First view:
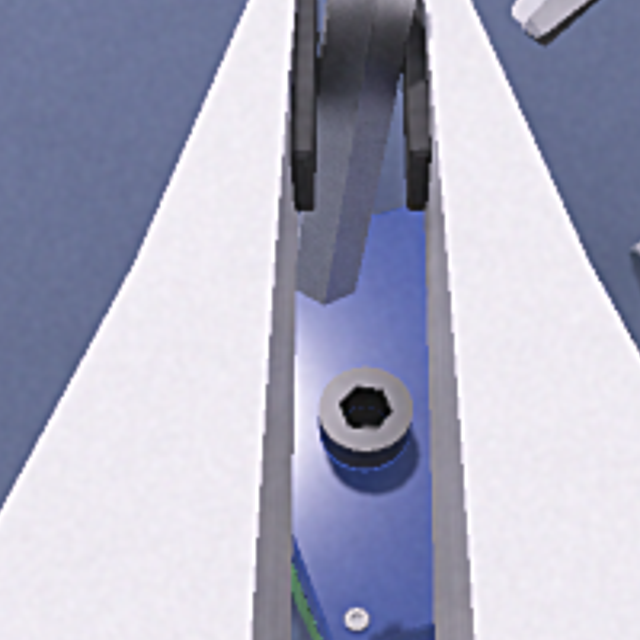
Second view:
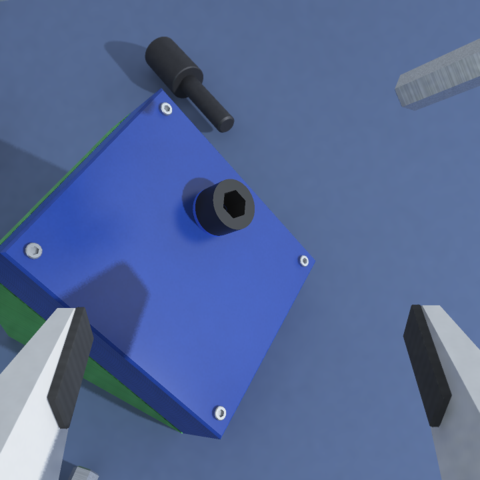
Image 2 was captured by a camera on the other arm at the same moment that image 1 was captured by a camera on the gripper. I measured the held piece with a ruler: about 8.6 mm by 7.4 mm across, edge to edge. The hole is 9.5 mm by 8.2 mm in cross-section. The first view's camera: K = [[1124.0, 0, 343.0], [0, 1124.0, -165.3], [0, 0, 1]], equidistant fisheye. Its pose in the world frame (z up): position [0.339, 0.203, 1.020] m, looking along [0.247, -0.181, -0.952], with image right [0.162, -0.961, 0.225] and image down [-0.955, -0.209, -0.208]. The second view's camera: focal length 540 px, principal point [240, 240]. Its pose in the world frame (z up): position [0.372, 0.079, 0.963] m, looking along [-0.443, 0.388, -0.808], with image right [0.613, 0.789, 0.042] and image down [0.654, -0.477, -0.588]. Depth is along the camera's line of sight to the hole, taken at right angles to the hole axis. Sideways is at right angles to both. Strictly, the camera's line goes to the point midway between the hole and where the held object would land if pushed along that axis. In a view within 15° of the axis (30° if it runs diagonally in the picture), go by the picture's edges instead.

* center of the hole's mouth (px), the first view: [365, 408]
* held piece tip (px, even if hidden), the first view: [324, 277]
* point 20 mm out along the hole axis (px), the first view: [368, 362]
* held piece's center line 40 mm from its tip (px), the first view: [359, 64]
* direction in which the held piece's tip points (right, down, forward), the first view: [-0.10, 0.80, 0.60]
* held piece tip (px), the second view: [405, 93]
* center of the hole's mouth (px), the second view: [234, 204]
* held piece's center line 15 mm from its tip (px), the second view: [466, 68]
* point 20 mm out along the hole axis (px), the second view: [277, 186]
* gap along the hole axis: 62.9 mm
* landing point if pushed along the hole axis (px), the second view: [237, 173]
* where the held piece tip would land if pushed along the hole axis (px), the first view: [326, 449]
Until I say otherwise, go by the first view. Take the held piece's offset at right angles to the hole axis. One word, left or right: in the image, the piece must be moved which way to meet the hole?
right
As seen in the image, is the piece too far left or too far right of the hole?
Too far left
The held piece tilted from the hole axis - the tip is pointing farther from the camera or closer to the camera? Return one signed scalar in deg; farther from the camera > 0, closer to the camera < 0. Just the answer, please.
-2.1
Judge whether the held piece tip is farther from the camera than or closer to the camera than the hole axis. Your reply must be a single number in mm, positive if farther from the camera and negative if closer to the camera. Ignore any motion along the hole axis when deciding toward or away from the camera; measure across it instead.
-8.1
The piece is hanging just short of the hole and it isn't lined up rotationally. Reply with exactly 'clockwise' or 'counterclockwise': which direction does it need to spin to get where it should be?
counterclockwise
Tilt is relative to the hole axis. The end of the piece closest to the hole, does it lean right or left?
It leans left.
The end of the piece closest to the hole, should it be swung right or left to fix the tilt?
It should be swung right.
